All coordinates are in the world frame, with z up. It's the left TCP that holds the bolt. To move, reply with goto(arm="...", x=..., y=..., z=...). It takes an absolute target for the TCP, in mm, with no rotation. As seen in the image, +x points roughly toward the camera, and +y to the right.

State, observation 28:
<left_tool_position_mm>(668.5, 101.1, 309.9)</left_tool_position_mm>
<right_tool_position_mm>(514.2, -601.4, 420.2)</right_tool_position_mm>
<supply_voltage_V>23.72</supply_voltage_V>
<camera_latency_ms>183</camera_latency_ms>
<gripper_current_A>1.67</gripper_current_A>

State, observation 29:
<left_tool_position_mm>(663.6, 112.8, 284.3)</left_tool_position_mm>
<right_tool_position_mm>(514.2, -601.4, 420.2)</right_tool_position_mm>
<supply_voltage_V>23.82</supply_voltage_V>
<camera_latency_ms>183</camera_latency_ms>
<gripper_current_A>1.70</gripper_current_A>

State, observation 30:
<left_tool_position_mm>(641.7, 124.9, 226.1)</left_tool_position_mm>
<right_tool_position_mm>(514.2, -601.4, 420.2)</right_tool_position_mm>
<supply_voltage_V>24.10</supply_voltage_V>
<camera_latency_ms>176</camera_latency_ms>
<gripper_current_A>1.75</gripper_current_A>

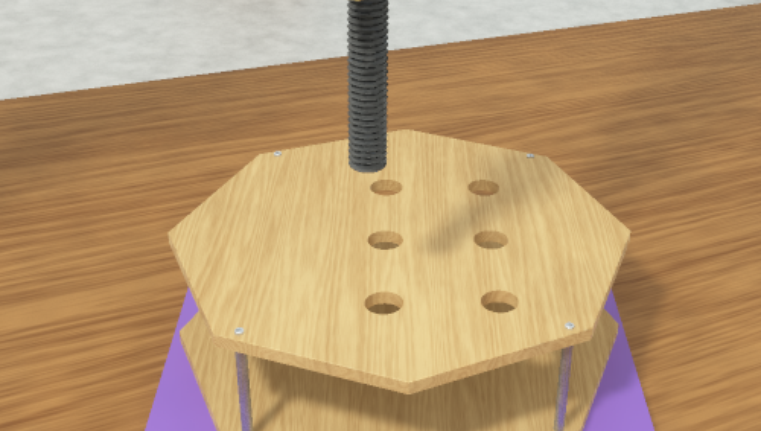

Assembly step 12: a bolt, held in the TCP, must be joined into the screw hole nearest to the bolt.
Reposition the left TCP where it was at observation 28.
goto(arm="left", x=668.5, y=101.1, z=309.9)

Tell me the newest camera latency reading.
176 ms
